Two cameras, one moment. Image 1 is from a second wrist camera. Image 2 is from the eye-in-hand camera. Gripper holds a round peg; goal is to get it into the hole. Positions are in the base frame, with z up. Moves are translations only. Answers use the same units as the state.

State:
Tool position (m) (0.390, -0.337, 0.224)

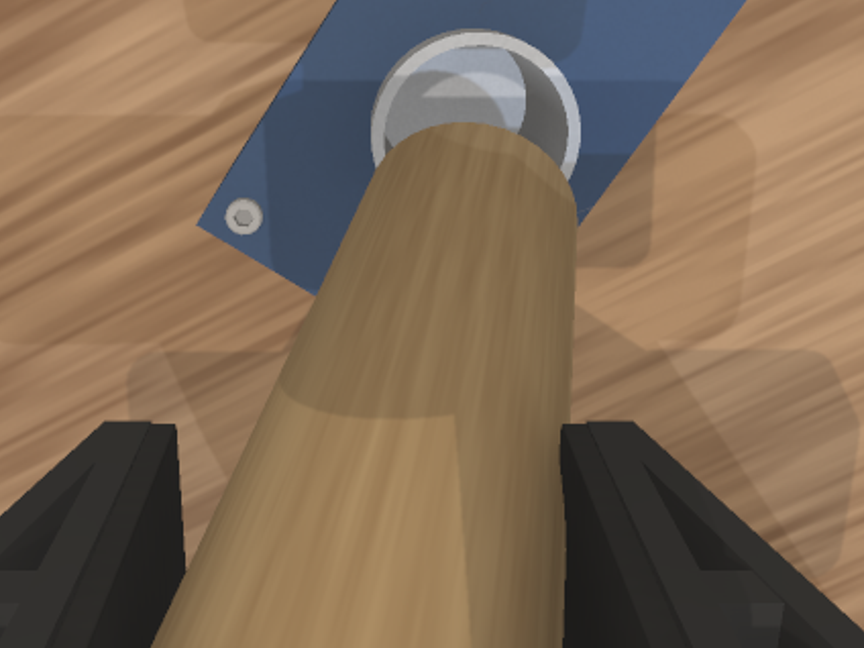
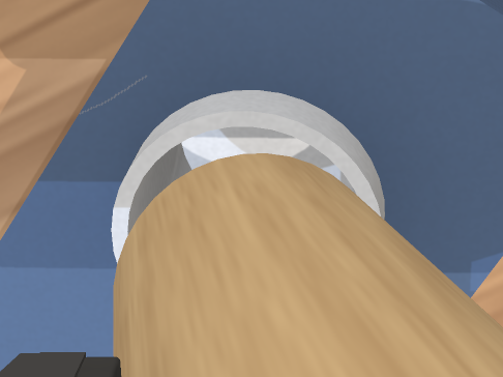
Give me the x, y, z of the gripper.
(0.390, -0.337, 0.224)
